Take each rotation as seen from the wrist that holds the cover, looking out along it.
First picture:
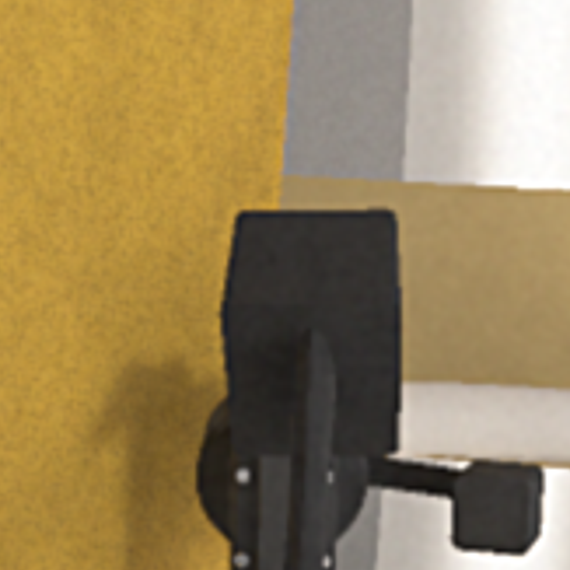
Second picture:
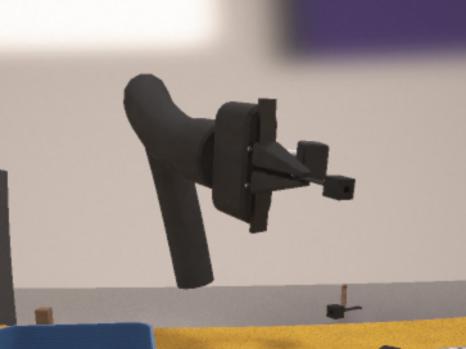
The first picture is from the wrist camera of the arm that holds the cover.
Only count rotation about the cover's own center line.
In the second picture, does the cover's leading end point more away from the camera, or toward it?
Toward

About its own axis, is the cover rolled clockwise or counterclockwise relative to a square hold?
Counterclockwise

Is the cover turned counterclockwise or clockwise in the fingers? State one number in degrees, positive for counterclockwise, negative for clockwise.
+2.1
